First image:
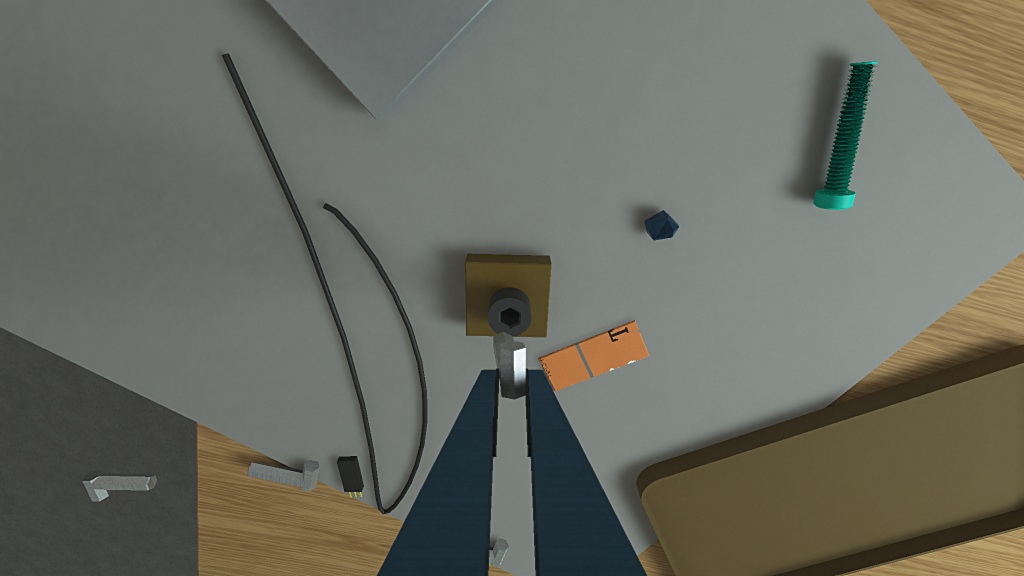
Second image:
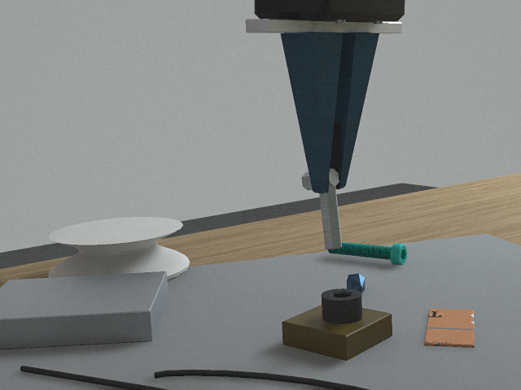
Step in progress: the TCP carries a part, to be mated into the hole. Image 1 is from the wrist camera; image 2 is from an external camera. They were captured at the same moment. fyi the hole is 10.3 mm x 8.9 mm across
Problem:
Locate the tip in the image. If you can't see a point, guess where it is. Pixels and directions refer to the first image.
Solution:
(502, 341)

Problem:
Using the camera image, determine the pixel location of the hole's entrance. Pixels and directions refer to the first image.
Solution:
(509, 317)

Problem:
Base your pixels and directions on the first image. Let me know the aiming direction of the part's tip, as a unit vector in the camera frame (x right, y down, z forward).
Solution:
[-0.11, -0.25, 0.96]

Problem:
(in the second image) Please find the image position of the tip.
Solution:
(333, 248)

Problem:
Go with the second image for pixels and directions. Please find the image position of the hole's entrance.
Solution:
(341, 294)

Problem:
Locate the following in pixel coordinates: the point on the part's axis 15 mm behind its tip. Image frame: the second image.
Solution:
(330, 220)

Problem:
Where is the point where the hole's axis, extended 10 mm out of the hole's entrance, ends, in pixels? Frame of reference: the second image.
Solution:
(340, 276)

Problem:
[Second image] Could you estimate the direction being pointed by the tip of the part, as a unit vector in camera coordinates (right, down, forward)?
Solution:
[0.10, 0.99, -0.03]

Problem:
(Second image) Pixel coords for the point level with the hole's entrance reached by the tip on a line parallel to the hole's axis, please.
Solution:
(335, 295)

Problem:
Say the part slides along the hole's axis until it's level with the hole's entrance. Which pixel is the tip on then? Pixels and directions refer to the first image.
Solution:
(503, 314)

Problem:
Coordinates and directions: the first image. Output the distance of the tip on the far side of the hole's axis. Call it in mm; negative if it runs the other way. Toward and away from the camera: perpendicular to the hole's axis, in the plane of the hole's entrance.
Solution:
-1.7

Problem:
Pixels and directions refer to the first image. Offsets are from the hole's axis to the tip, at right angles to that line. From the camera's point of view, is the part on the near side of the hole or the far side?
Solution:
The near side.

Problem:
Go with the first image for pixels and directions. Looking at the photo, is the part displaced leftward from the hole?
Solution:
Yes

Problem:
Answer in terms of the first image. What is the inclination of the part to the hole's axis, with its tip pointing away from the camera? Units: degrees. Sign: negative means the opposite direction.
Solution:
9
